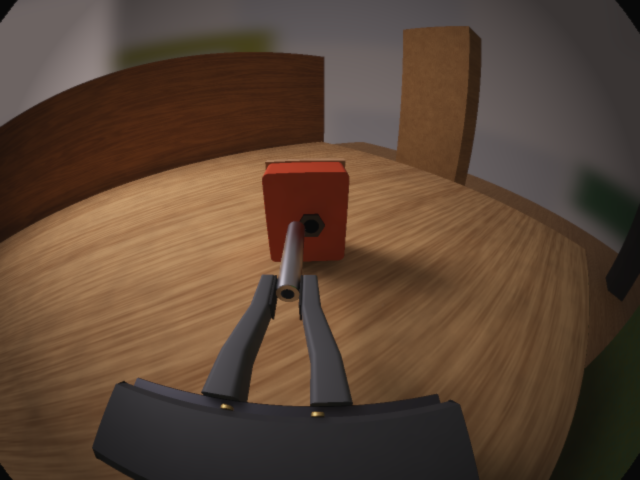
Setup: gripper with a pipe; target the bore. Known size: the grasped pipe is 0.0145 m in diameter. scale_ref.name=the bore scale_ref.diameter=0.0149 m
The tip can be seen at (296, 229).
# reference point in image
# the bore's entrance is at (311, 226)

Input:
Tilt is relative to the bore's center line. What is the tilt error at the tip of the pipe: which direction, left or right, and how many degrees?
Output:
Right, 2.8°
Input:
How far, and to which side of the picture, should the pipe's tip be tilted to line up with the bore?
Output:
2.8° to the left
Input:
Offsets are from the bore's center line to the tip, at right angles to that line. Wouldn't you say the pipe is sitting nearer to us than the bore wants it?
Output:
Yes
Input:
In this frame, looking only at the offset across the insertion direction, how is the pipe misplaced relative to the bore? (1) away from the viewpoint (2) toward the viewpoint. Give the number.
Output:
2
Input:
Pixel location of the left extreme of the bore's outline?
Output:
(303, 226)
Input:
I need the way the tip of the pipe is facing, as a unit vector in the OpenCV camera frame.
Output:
[0.00, -0.55, 0.84]
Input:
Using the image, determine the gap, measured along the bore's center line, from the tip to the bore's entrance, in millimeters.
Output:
21 mm
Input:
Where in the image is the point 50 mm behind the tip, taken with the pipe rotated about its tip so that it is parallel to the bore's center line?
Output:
(294, 266)
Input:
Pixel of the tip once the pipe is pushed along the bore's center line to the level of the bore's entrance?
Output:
(297, 217)
